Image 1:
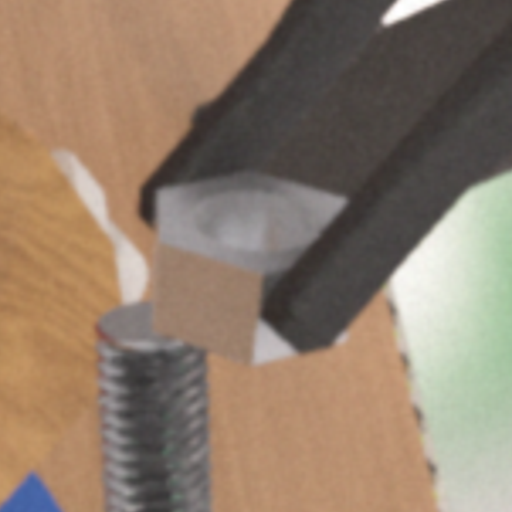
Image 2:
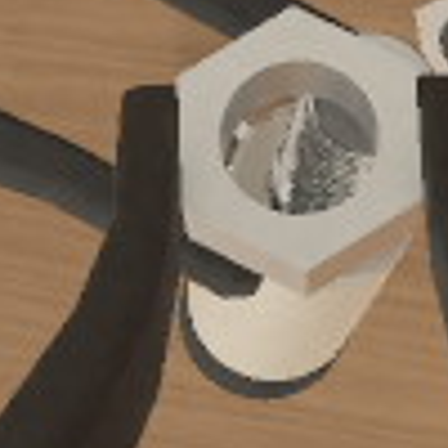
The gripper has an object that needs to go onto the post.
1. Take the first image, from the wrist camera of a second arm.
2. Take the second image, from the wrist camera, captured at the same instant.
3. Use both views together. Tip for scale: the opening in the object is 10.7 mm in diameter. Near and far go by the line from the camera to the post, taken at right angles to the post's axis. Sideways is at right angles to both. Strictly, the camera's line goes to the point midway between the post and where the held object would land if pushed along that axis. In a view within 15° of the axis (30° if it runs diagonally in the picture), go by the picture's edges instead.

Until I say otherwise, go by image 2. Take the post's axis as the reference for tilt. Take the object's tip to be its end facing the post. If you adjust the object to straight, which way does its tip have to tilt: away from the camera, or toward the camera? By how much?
Toward the camera, 5 degrees

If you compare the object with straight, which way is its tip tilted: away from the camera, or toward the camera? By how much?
Away from the camera, 5 degrees

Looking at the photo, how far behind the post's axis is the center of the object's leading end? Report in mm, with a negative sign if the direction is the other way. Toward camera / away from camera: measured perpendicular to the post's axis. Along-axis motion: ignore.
-8.0

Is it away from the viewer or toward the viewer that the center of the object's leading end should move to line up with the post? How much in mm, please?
8.0 mm away

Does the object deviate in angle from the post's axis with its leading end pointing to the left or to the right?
Right
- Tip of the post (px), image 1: (150, 321)
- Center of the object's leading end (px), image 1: (246, 311)
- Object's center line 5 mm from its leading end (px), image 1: (251, 258)
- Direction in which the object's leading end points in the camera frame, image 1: [-0.06, 0.80, 0.60]
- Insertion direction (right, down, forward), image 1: [0.04, 0.86, 0.52]
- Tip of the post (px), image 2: (374, 93)
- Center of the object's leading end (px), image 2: (300, 169)
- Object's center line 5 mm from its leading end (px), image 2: (299, 150)
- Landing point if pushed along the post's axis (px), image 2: (298, 174)
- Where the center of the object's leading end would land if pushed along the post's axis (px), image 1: (246, 326)

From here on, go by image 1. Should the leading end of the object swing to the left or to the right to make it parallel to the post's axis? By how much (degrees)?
6° right

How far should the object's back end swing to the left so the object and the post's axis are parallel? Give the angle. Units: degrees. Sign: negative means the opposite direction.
6
